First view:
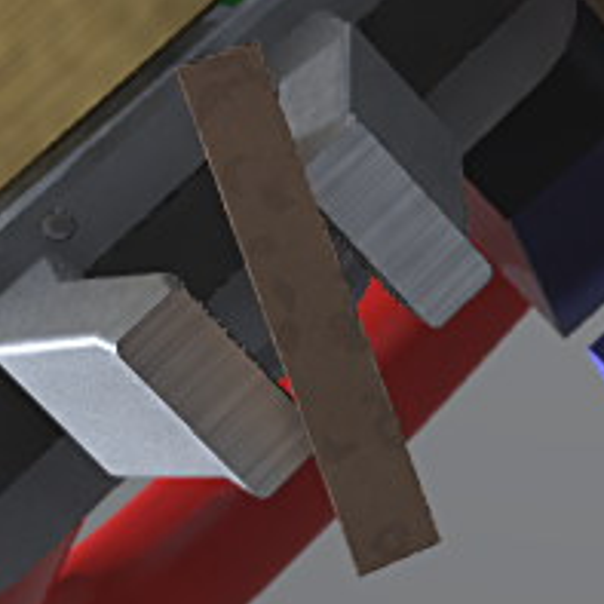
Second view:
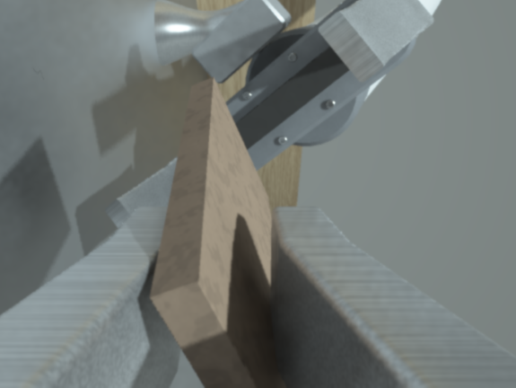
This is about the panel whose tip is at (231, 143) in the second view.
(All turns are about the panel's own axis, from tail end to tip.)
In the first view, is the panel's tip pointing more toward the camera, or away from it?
toward
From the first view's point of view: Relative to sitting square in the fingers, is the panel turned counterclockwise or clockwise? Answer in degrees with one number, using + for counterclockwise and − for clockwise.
-23.1
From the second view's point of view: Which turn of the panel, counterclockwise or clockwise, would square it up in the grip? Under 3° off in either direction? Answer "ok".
clockwise
